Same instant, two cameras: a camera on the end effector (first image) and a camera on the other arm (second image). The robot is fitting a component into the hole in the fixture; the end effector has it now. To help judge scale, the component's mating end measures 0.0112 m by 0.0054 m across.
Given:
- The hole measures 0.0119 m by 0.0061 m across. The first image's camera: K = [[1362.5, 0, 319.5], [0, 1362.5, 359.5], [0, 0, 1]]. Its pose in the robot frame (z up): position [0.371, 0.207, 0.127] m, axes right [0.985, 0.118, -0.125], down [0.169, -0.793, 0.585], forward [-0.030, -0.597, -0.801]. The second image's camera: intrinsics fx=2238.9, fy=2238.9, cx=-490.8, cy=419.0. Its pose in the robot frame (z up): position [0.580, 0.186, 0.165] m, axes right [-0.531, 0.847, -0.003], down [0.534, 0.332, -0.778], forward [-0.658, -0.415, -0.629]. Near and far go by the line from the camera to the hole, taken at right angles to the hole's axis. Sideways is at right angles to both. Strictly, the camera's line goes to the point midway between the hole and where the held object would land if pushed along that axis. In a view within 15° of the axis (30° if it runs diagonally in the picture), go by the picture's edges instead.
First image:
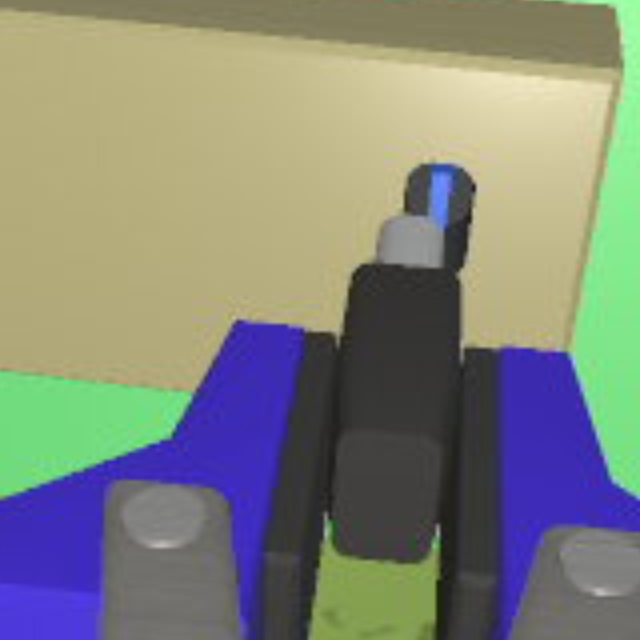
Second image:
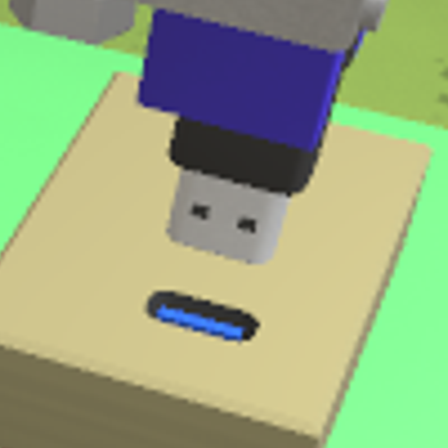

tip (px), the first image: [407, 272]
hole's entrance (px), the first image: [436, 222]
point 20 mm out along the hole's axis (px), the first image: [421, 352]
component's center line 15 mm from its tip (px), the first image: [397, 374]
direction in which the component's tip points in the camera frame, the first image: [0.10, -0.57, 0.82]
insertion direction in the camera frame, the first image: [0.12, -0.58, 0.80]
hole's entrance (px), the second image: [201, 315]
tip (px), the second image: [220, 241]
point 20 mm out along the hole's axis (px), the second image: [238, 158]
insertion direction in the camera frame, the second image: [0.00, 0.78, 0.63]
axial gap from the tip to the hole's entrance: 8.4 mm
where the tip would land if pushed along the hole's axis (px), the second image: [204, 305]
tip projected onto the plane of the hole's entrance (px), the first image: [414, 221]
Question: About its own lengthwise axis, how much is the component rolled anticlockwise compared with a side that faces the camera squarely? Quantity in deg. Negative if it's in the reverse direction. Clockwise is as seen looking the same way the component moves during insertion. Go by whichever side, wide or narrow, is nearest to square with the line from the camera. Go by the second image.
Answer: -6
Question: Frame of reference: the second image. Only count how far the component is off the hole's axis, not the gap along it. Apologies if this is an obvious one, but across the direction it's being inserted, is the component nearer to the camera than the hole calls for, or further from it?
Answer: further
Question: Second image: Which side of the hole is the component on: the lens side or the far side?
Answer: the far side
